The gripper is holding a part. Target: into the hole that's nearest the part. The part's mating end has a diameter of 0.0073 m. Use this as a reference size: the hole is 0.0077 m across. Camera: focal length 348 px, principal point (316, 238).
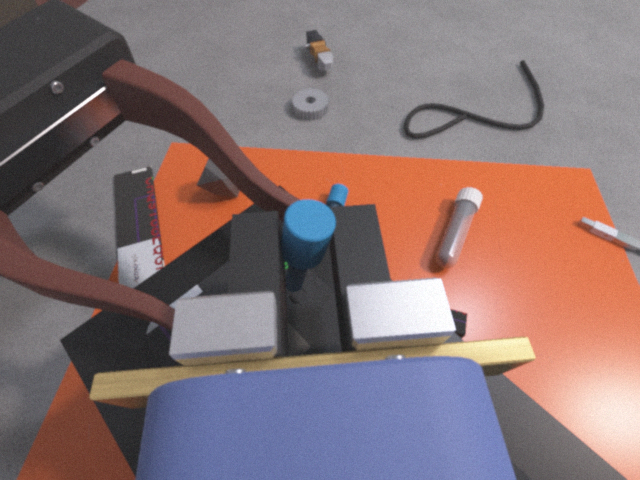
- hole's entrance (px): (297, 295)
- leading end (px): (293, 284)
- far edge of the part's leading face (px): (292, 276)
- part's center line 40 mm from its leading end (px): (307, 229)
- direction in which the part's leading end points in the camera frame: [-0.17, 0.53, 0.83]
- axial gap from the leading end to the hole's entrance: 11 mm
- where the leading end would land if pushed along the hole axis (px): (295, 295)
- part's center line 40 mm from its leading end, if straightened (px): (284, 229)
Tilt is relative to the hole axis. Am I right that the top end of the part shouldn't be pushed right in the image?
Yes
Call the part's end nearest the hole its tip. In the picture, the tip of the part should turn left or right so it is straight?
right
